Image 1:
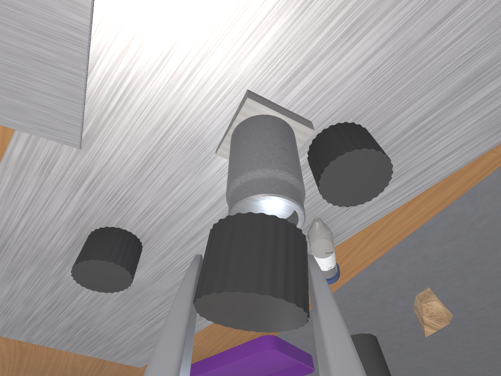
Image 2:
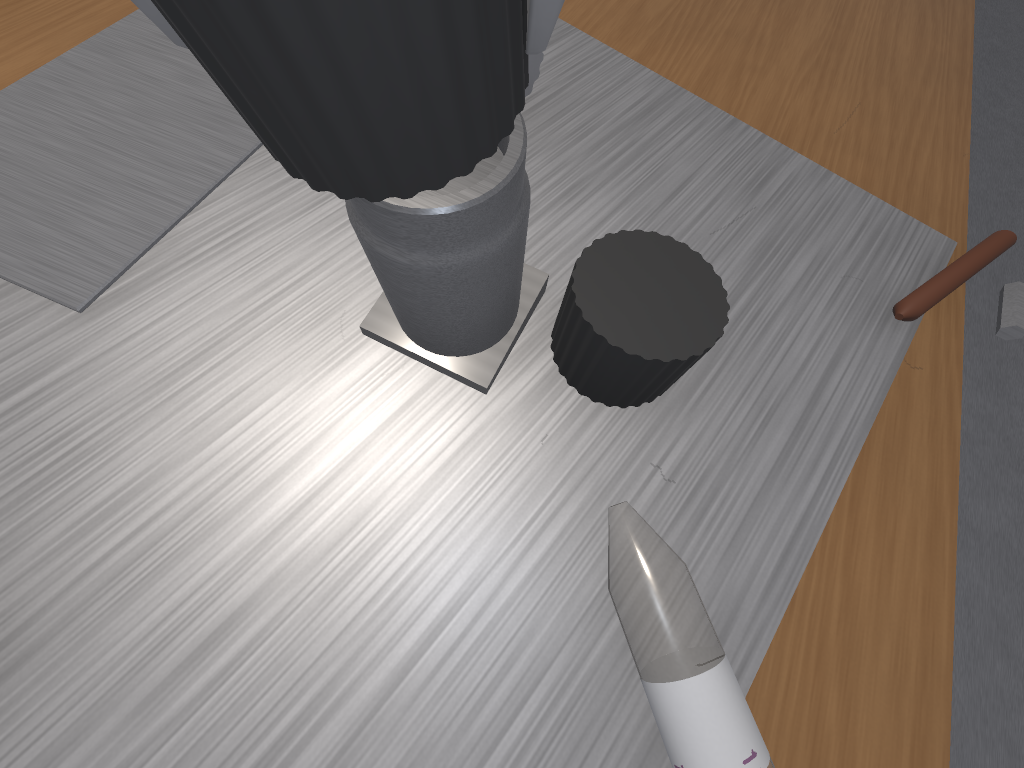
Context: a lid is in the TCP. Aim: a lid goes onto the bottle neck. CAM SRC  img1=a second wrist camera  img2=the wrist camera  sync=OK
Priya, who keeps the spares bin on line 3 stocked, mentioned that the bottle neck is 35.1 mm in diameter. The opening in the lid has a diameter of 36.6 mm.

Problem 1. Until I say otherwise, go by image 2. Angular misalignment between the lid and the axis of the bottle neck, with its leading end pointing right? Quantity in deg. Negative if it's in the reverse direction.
6
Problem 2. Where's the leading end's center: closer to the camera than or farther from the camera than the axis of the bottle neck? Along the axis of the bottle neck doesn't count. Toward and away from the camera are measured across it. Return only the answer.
closer
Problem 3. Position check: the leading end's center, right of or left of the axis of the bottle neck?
left
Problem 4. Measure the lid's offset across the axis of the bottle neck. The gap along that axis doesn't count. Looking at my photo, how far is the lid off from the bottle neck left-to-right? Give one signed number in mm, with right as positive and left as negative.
-4 mm
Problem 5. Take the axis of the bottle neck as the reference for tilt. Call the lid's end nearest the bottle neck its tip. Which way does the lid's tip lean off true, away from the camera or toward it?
Away
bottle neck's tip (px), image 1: [266, 221]
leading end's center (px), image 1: [257, 241]
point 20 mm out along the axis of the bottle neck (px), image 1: [268, 261]
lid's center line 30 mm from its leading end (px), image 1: [250, 313]
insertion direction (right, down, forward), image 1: [0.00, -0.71, 0.70]
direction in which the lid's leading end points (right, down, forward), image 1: [0.11, -0.74, 0.66]
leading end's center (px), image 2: [392, 86]
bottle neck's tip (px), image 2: [428, 131]
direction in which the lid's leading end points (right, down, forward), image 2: [0.06, 0.26, 0.96]
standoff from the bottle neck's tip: 9 mm
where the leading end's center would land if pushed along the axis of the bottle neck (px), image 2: [404, 139]
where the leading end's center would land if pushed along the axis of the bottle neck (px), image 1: [257, 224]
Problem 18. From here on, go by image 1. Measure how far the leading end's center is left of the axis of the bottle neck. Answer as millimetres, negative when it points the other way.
4
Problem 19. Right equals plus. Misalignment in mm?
-4 mm
